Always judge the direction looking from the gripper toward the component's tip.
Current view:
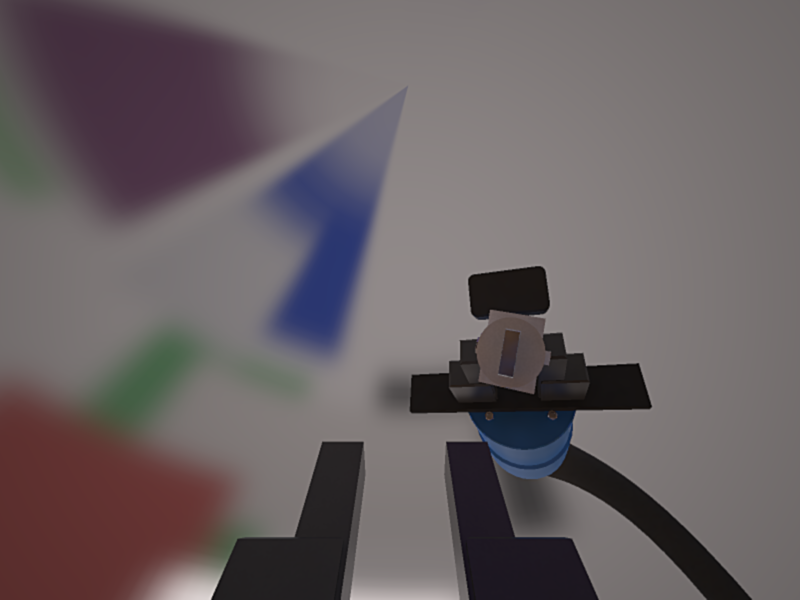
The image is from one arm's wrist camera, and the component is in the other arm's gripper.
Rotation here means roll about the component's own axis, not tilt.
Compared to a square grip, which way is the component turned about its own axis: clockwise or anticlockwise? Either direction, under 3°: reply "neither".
anticlockwise
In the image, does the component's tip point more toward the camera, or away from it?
toward
